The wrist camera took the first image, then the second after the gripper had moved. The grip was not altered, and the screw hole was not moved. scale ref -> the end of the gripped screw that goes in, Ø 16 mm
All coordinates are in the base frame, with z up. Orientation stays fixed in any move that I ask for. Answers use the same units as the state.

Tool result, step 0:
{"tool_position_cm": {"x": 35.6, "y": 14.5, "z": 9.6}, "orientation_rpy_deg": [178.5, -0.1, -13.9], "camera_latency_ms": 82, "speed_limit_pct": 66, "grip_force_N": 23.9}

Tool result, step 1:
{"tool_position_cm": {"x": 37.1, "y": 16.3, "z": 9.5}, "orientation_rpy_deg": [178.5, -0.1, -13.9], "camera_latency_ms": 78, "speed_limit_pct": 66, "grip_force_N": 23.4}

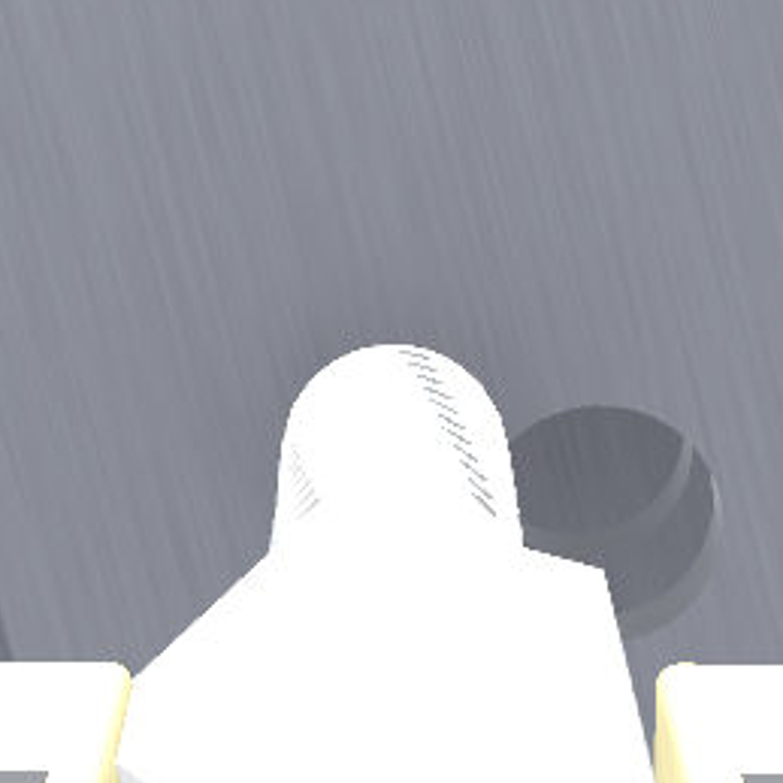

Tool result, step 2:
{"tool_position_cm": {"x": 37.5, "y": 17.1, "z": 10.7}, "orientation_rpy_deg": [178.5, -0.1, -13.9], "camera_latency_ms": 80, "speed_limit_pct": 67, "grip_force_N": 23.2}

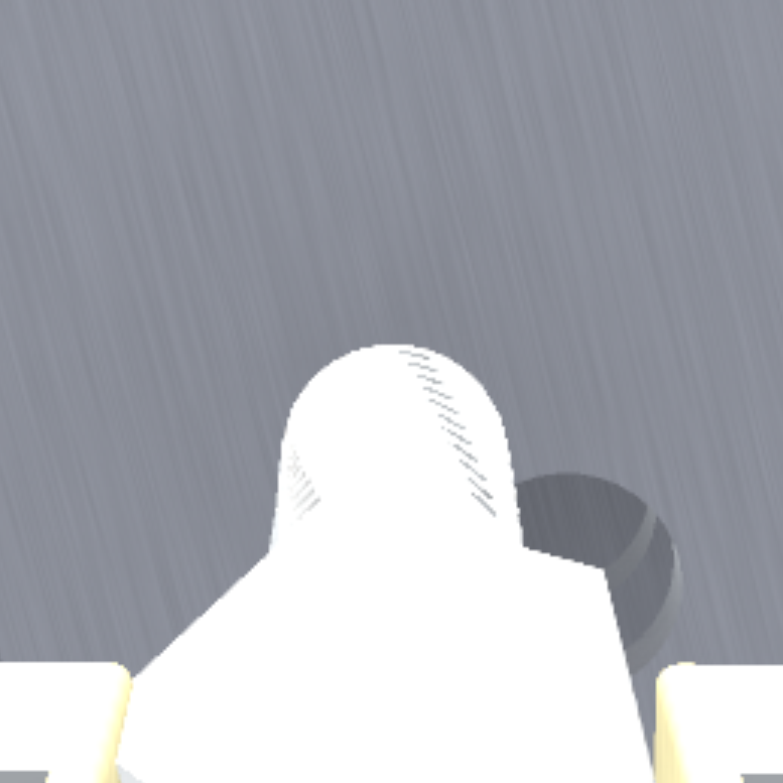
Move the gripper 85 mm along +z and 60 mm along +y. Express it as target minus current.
{"x": 0.0, "y": 6.0, "z": 8.5}
